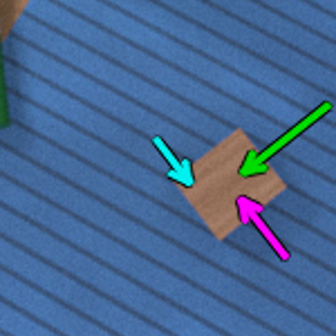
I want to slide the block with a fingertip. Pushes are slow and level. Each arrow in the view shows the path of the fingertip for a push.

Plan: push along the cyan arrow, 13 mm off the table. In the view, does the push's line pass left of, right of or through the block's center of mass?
Left of it

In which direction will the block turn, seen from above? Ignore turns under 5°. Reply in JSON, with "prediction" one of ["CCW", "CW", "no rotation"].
{"prediction": "CCW"}
